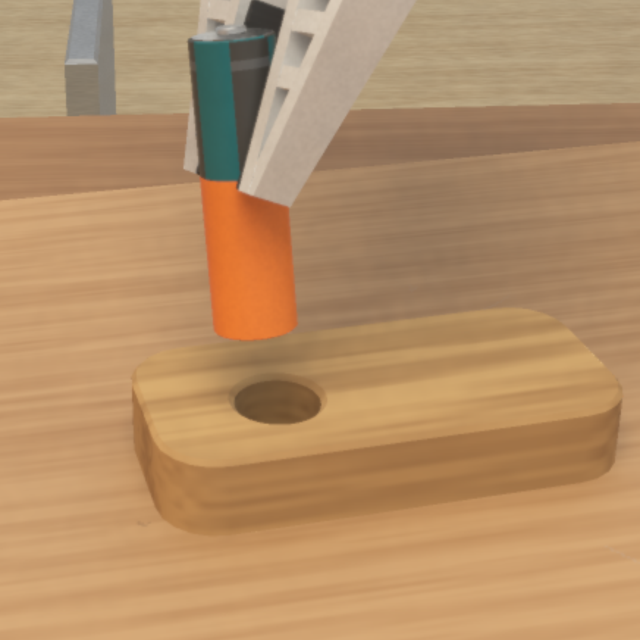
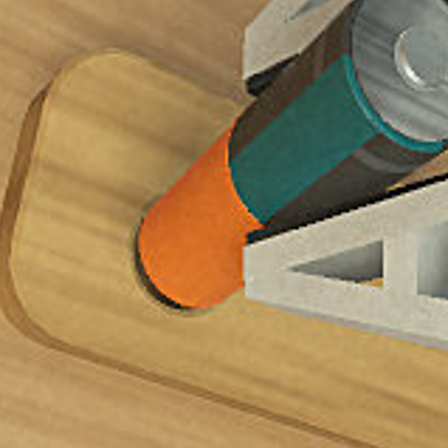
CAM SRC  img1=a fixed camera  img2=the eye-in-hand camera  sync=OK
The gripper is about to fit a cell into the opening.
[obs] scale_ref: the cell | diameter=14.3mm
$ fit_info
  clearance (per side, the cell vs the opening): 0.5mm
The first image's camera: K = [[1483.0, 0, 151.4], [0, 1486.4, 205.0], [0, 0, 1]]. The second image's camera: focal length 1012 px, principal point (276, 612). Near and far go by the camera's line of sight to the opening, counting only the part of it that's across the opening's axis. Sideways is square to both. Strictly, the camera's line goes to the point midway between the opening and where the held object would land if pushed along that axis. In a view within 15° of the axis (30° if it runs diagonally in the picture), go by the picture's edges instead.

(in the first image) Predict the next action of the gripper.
Tilt the cell's rear end 5° to the right and 10° toward the viewer, pivoting on its tip. Move the cell 3.9 mm to the right and 4.6 mm away from the viewer. Then guide it straight in.
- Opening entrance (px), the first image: (277, 397)
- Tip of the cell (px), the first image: (255, 327)
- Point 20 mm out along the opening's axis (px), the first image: (279, 297)
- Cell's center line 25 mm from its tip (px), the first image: (243, 184)
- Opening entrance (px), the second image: (186, 254)
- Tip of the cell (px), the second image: (191, 252)
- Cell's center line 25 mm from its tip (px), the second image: (280, 177)
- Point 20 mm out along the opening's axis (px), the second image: (243, 237)
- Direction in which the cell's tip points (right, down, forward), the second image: [-0.45, 0.00, 0.89]
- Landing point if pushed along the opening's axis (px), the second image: (148, 264)
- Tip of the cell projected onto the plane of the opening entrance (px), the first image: (255, 411)
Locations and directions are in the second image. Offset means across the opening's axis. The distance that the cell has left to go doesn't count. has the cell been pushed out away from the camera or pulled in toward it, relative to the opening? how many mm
pulled in toward the camera, 6.0 mm
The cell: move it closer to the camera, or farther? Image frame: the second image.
Farther
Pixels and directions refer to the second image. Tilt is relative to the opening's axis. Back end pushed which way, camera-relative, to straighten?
Toward the camera.
